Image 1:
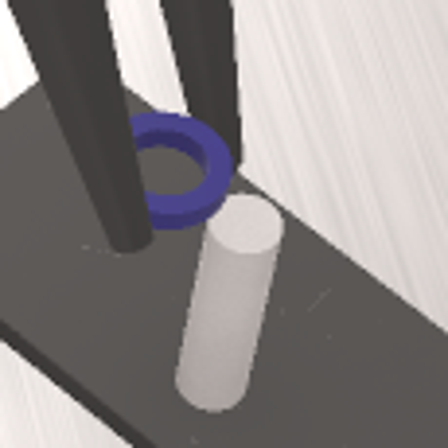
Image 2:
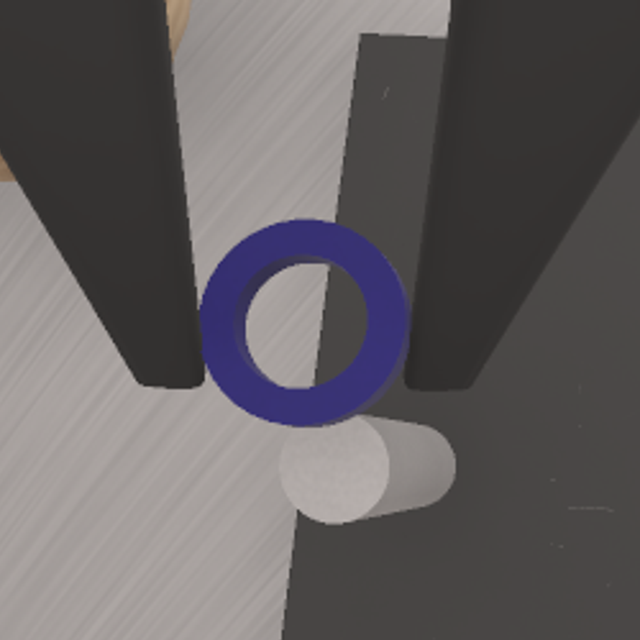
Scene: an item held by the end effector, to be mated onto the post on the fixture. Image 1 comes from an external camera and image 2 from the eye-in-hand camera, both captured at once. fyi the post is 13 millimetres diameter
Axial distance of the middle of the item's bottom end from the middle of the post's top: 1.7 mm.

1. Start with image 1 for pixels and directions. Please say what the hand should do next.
Tilt the item's back end 3° to the near side, pivoting on its leading end. Shift the item 15.6 mm right and 4.6 mm to the near side. Then push it straight on.
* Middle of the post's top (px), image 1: (245, 223)
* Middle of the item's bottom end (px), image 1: (162, 179)
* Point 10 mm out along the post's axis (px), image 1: (253, 188)
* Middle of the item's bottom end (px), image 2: (309, 327)
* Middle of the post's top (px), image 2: (333, 467)
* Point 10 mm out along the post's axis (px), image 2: (309, 467)
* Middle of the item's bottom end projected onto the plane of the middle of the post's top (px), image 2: (313, 328)
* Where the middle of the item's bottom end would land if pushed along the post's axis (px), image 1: (161, 185)
